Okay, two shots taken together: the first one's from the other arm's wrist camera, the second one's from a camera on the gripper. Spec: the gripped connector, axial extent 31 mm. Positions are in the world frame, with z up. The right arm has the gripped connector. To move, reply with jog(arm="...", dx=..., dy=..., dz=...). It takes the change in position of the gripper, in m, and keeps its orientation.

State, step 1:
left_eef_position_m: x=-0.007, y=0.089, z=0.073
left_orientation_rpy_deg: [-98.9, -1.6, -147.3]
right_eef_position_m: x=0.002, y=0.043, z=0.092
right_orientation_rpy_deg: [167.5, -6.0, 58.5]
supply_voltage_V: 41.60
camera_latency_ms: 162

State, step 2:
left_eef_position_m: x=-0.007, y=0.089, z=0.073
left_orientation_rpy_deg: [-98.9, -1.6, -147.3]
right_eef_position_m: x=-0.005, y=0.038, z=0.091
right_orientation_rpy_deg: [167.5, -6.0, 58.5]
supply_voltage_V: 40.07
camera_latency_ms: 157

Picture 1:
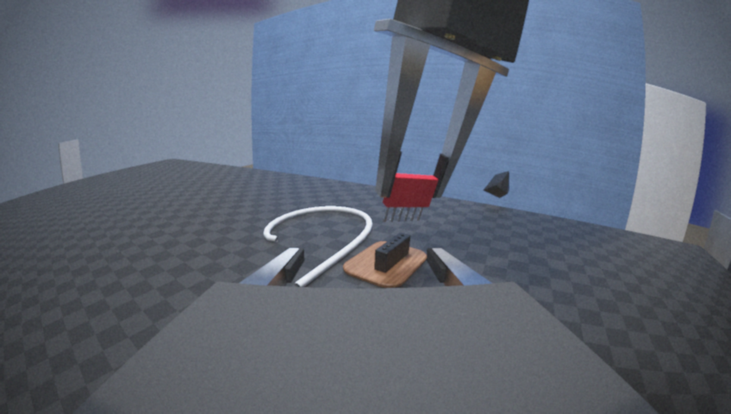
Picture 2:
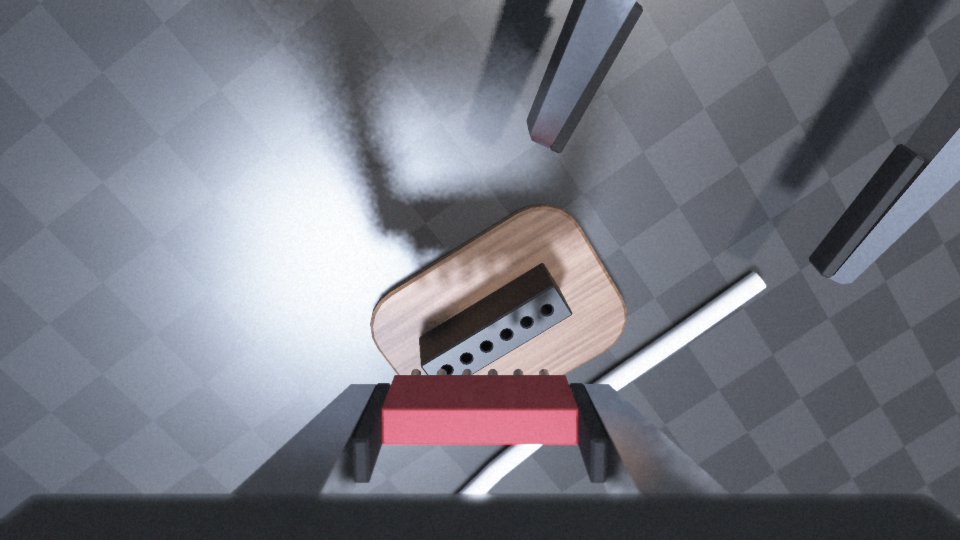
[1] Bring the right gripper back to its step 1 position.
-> jog(arm="right", dx=0.007, dy=0.005, dz=0.001)
